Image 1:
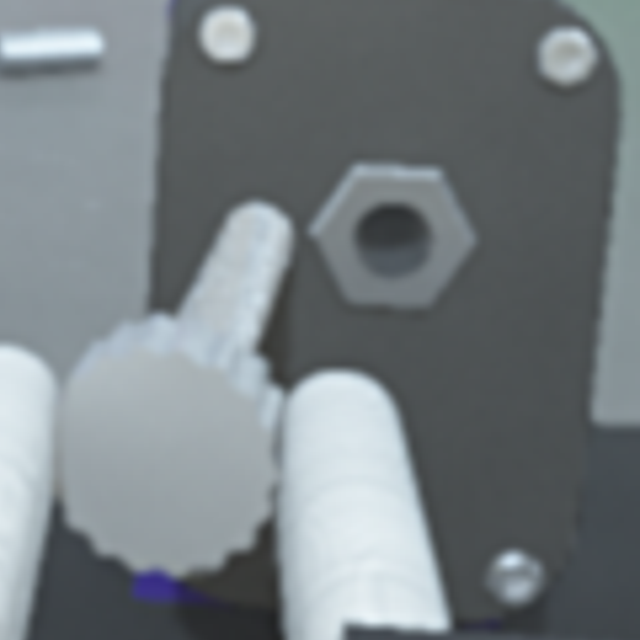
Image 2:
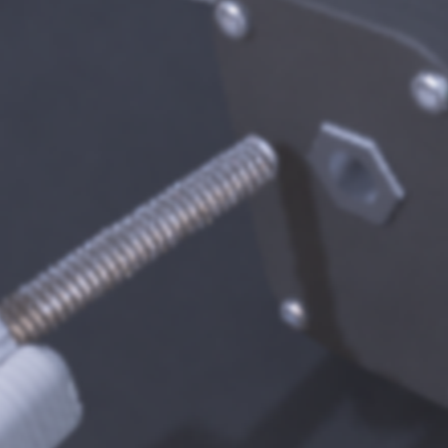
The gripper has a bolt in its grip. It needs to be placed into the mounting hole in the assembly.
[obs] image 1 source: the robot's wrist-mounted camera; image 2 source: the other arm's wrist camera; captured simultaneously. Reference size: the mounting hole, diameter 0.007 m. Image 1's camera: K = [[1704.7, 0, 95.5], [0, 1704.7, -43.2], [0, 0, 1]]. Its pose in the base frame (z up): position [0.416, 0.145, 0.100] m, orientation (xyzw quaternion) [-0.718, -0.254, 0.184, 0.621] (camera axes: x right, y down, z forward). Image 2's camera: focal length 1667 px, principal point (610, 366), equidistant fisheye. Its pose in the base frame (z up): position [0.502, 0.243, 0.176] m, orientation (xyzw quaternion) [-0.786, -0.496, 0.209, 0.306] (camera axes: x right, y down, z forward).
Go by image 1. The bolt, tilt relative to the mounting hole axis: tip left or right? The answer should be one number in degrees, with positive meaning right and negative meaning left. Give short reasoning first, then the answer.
Tip at (258, 237)
30 mm back along its center line: (200, 368)
If it were straight, that would be at (269, 378)
The difference has a component of 65.4 px left
At about 14.66 px/mm, that's 65.4 / 14.66 = 4.5 mm
Its rear end leans asin(4.5 / 30) = 9° that way, so its tip points right
Final answer: 9
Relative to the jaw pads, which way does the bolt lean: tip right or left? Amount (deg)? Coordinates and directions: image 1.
Right, 9 degrees
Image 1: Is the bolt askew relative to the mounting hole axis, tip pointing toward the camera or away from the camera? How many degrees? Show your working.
Tip at (258, 237)
30 mm back along its center line: (200, 368)
If it were straight, that would be at (269, 378)
The difference has a component of 19.7 px toward the camera
At about 14.01 px/mm, that's 19.7 / 14.01 = 1.4 mm
Its rear end leans asin(1.4 / 30) = 3° that way, so its tip points away from the camera
Final answer: Away, 3 degrees
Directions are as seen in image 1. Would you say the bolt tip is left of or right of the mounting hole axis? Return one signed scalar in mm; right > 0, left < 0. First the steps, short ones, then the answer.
Tip at (258, 237), mounting hole at (393, 240)
Gap along the axis ≈ 2.5 mm
Pushed straight in, it lands at (257, 228)
Its miss has a component of 130.5 px left
Scale that way ≈ 11.61 px/mm
Offset = 130.5 / 11.61 = 11.2 mm
Final answer: -11.2
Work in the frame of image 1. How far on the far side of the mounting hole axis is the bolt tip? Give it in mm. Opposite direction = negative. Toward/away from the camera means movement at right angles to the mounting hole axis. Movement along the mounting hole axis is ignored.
-3.3
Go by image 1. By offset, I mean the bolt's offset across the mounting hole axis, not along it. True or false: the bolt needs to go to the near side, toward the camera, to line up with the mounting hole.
False
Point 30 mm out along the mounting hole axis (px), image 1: (437, 379)
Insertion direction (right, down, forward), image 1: [0.07, -0.16, 0.99]
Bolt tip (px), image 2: (263, 156)
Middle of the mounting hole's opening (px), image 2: (352, 177)
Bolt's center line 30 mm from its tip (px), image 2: (61, 291)
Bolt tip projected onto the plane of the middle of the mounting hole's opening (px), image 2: (277, 144)
